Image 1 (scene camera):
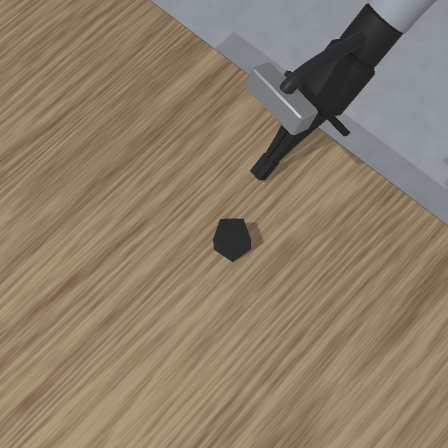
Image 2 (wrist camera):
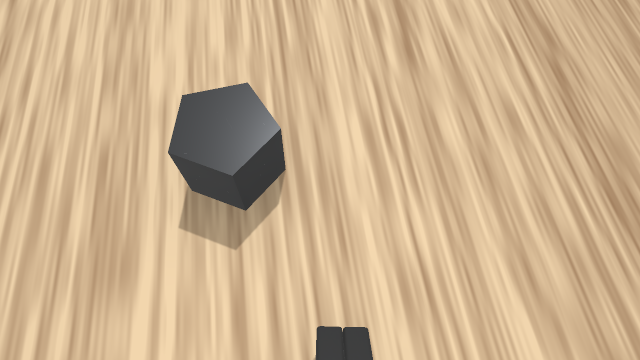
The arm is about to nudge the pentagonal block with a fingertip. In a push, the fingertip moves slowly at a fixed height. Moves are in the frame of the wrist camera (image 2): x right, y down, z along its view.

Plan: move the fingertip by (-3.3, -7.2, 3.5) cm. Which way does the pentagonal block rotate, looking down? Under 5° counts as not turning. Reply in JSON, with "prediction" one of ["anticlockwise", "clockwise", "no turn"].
{"prediction": "anticlockwise"}

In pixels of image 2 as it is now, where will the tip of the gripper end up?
(257, 136)

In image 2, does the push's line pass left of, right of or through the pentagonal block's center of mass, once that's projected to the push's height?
Right of it

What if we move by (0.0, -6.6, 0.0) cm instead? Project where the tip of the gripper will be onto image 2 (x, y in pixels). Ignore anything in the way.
(341, 143)
